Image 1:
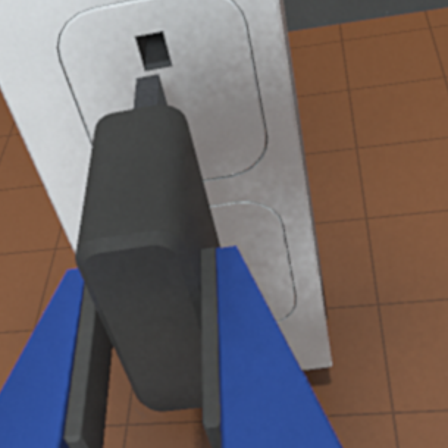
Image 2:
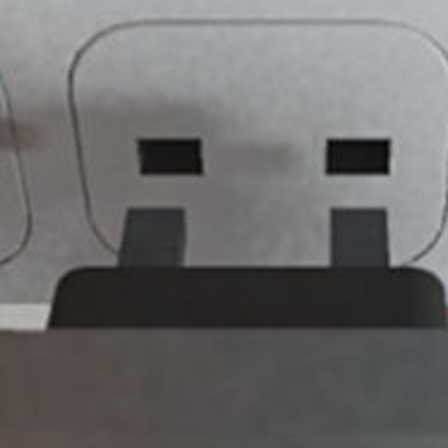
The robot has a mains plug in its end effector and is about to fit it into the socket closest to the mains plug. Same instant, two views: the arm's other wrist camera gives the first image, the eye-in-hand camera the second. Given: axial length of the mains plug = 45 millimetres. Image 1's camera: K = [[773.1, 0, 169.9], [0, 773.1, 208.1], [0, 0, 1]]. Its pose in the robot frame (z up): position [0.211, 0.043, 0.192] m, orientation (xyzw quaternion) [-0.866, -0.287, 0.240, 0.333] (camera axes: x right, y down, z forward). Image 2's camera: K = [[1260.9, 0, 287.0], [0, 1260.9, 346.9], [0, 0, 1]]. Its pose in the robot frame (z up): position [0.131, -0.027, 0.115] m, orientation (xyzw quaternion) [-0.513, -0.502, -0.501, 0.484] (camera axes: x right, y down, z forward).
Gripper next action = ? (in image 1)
It's lined up and straight, so push it straight in.
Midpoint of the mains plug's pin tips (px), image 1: (166, 139)
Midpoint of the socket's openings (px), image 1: (167, 100)
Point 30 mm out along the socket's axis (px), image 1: (164, 206)
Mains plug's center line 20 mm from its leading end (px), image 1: (163, 214)
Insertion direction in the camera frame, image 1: [0.02, -0.68, 0.73]
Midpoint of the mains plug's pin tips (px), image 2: (257, 219)
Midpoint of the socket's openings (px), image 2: (263, 157)
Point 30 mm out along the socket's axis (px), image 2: (252, 329)
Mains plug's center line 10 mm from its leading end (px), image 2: (254, 277)
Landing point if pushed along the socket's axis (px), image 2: (262, 157)
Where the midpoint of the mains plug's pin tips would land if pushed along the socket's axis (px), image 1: (167, 101)
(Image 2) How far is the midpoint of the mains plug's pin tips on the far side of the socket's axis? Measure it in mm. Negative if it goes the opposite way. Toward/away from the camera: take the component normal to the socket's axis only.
0
